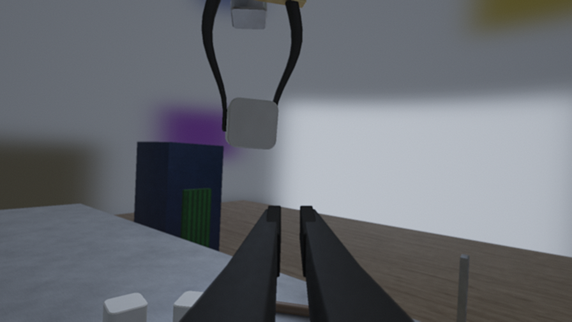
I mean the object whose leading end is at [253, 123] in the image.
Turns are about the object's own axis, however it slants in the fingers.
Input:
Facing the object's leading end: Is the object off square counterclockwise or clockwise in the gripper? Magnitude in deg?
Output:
1° clockwise
